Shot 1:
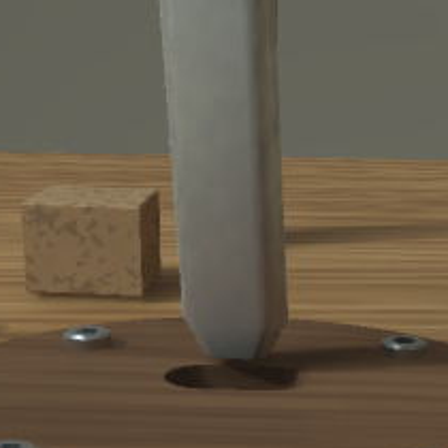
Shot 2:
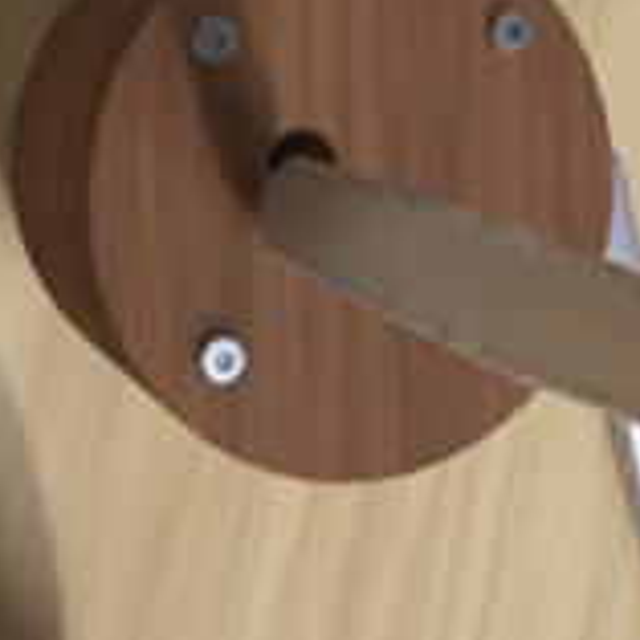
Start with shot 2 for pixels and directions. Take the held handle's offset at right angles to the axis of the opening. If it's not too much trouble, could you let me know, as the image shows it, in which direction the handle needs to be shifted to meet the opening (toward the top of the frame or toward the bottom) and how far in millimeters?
Toward the top of the frame, 1.6 mm
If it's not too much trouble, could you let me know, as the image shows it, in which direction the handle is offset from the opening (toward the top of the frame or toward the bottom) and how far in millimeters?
Toward the bottom of the frame, 1.6 mm
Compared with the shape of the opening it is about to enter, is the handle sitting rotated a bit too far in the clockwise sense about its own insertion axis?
Yes
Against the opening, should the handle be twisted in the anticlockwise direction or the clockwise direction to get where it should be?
anticlockwise
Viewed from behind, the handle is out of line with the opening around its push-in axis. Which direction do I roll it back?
Counterclockwise
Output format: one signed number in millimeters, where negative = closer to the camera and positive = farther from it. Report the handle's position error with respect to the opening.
-3.9
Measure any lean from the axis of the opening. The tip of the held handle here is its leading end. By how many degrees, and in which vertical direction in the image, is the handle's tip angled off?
2° up
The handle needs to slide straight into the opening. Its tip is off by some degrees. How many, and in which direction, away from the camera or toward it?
3 degrees, toward the camera.
